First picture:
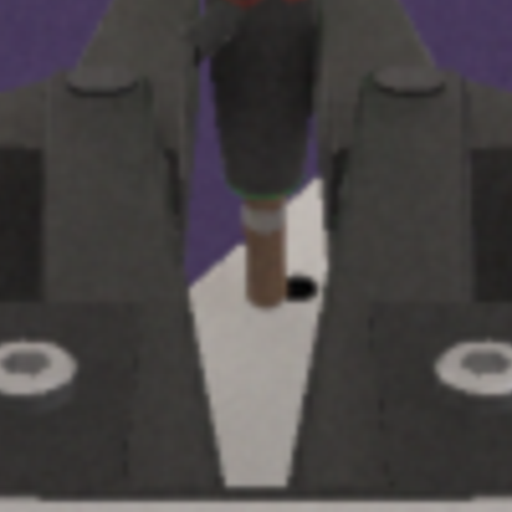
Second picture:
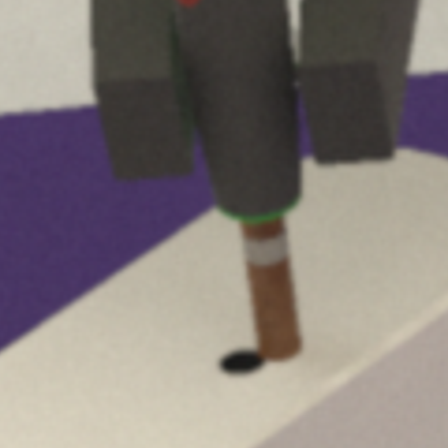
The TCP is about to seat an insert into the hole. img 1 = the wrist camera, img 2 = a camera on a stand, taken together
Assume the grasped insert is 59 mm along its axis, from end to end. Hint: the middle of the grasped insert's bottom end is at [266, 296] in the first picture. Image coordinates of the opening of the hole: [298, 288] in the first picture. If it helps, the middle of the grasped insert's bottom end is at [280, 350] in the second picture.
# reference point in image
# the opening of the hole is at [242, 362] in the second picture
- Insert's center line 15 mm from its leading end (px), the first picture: [263, 163]
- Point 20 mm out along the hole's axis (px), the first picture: [298, 108]
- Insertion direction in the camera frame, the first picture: [0.02, 0.83, 0.56]
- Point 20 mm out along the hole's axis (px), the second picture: [211, 142]
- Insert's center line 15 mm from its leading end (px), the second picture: [257, 186]
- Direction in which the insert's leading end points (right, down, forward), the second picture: [0.10, 0.87, 0.49]
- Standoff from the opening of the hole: 0 mm
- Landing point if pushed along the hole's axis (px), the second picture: [280, 352]
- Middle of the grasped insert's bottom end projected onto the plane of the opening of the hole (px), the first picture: [266, 297]
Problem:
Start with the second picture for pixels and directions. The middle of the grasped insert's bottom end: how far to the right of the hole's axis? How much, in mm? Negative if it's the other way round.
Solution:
3
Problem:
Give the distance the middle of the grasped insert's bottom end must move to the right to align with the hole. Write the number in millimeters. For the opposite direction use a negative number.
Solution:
-3
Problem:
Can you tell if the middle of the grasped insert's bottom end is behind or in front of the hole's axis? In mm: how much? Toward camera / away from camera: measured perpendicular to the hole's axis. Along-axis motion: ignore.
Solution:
1 mm behind
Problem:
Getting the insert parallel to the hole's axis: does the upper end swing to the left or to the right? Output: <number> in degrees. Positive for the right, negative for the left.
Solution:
0.0
